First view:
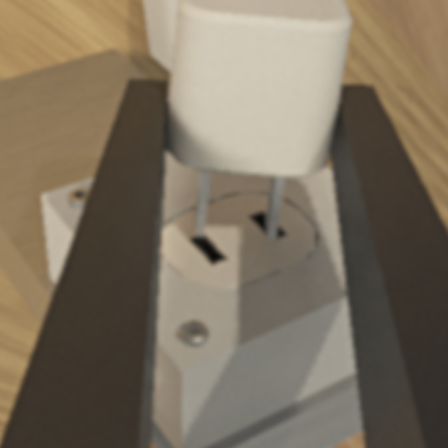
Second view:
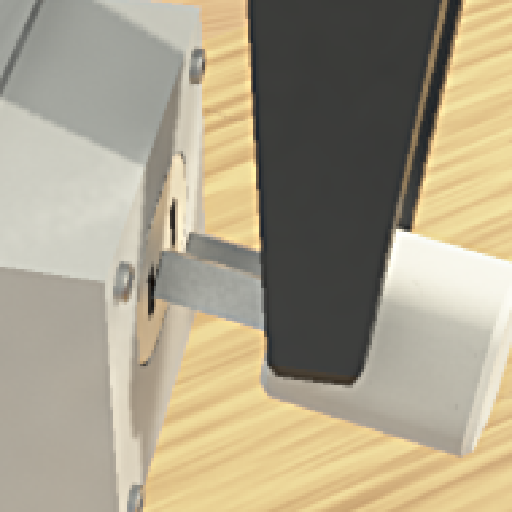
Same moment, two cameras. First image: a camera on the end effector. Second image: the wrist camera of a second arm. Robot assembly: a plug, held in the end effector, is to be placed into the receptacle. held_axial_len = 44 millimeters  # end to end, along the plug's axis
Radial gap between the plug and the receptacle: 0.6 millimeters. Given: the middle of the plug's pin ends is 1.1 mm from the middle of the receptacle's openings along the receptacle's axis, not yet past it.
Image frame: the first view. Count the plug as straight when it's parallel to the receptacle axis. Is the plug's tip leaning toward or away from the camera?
It's leaning toward the camera.
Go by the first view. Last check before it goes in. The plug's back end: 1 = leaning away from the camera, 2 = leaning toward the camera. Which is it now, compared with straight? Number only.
1
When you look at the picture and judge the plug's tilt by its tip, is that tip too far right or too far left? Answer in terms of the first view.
The tip is too far left.
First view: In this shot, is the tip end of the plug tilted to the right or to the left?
It's tilted to the left.
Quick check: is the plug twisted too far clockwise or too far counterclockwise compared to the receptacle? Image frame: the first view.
clockwise
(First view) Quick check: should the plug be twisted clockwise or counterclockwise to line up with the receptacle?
counterclockwise
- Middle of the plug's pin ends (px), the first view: (234,230)
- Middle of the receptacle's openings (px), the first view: (238,237)
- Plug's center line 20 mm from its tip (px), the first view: (247,131)
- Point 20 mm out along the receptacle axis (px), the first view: (241,145)
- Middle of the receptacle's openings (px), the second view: (162,258)
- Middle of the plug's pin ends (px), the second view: (171,261)
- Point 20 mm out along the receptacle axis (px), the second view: (314,280)
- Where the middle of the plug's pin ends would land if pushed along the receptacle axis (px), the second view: (163,260)
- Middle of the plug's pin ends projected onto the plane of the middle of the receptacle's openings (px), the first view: (234,235)
